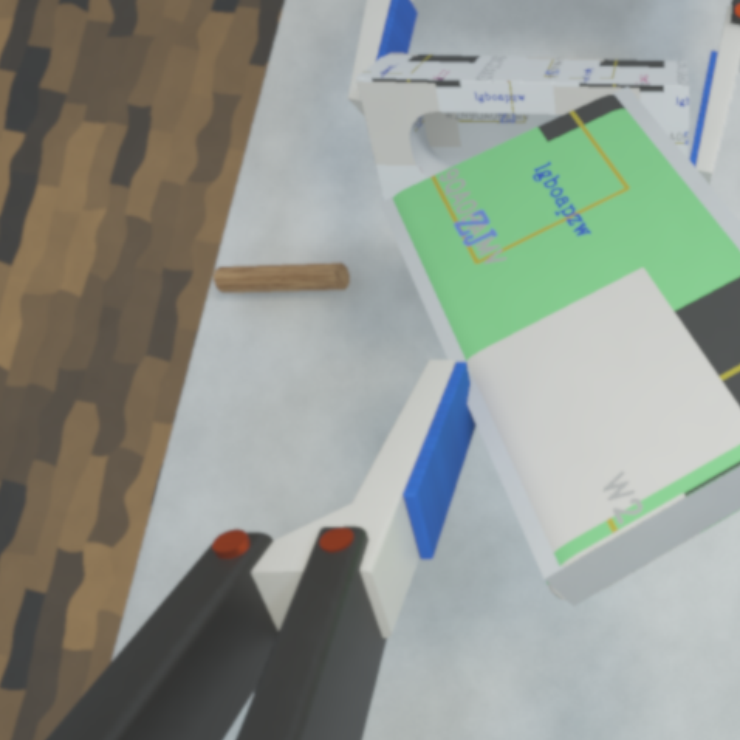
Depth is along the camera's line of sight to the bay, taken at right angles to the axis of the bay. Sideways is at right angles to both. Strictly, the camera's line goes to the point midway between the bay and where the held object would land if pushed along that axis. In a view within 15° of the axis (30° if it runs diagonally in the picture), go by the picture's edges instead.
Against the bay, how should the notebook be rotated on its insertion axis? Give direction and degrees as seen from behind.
Clockwise 16°

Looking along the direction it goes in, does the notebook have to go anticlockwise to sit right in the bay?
No

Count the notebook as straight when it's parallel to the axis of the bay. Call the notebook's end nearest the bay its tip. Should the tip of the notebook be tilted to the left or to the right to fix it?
The tip should be tilted to the right.

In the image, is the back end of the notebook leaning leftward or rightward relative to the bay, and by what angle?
Rightward, 31°

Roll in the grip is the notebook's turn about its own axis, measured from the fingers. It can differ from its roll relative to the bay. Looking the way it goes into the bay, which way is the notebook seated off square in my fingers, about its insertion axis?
Counterclockwise

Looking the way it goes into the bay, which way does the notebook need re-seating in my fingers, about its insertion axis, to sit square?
Clockwise

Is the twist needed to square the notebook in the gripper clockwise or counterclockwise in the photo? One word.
clockwise

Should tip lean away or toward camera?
away

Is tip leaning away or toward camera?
toward

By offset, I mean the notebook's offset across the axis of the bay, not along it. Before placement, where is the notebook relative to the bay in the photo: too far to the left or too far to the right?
It's too far to the left.

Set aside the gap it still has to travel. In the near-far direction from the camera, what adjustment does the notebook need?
Move it farther from the camera.

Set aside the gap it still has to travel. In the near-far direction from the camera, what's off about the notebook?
It's too near the camera.

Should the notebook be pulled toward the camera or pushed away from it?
pushed
